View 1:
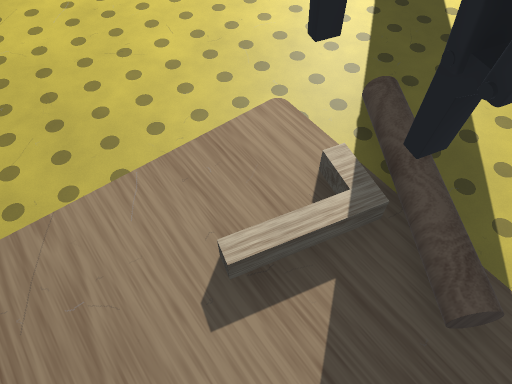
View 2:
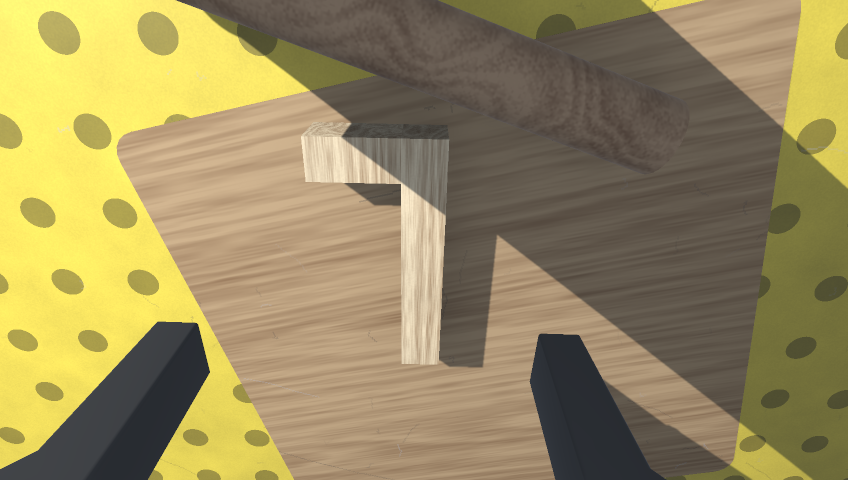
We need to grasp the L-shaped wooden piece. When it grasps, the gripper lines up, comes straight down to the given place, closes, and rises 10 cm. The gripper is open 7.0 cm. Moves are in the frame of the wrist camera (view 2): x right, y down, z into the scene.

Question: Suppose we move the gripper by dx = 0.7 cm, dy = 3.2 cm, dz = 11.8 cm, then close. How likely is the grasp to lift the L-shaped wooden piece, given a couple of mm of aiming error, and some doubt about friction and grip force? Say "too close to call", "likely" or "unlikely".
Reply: too close to call

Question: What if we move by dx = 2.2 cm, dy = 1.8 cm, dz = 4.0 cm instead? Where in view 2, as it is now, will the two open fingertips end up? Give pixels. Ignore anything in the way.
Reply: (342, 377) and (576, 384)

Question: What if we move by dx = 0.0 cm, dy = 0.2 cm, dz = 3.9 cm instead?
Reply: (266, 324) and (502, 331)

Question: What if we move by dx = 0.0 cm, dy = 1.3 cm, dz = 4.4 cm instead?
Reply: (272, 357) and (499, 364)
